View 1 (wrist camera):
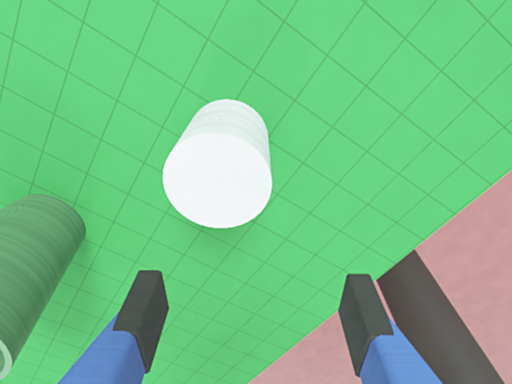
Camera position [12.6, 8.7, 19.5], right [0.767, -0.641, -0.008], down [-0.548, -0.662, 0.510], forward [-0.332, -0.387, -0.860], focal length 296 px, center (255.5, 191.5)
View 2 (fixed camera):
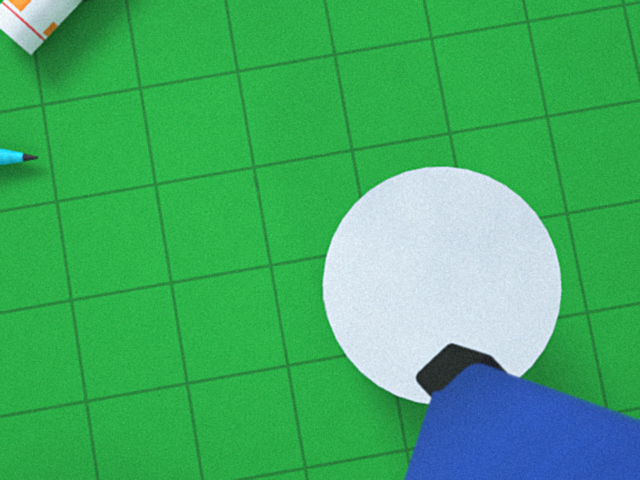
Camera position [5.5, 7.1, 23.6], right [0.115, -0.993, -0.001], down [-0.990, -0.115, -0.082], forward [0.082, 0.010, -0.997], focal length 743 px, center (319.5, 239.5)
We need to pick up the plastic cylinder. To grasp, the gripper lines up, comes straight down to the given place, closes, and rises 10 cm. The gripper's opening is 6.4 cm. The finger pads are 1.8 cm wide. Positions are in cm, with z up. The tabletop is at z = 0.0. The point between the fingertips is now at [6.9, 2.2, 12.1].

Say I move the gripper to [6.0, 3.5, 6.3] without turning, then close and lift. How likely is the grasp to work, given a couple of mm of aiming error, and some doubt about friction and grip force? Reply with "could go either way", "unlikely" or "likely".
could go either way

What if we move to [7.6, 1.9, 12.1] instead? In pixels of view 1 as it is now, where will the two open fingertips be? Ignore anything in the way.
[183, 285] and [361, 288]

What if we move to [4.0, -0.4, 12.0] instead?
[166, 349] and [313, 351]

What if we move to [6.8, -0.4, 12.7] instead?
[210, 339] and [378, 342]

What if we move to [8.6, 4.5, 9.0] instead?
[169, 180] and [327, 183]

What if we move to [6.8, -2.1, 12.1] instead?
[241, 345] and [393, 348]

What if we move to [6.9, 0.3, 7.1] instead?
[217, 234] and [337, 236]

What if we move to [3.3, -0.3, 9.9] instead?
[166, 313] and [294, 315]

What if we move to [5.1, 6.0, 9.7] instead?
[78, 212] and [237, 215]
